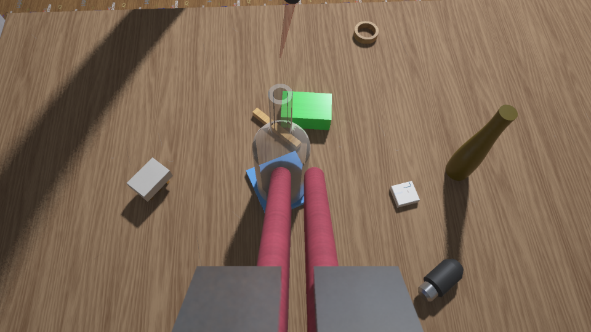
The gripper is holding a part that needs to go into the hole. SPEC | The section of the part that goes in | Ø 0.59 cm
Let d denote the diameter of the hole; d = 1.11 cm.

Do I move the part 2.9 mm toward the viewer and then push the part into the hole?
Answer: No. Swing the part's upper end 8 degrees to the left, pivoting on its leading end. Then make that move, and slide it straight in.
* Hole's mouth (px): (280, 93)
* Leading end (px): (280, 57)
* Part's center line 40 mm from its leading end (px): (289, 10)
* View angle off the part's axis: 41 degrees
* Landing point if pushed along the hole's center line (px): (280, 90)
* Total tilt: 8 degrees
